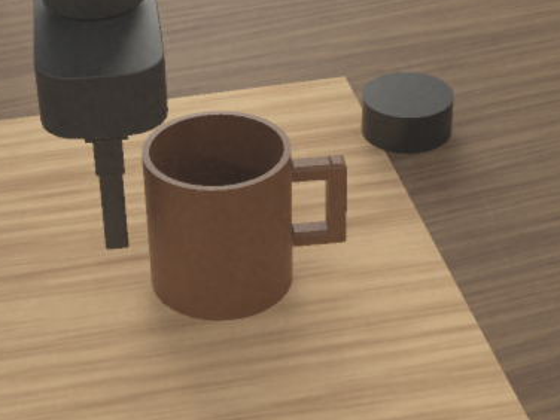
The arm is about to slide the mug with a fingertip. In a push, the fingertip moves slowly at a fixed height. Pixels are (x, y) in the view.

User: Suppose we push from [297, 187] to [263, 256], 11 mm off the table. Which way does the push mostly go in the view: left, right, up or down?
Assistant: down

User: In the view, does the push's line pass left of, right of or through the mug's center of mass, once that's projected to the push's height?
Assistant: Right of it

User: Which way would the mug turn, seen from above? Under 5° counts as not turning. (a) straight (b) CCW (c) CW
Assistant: c
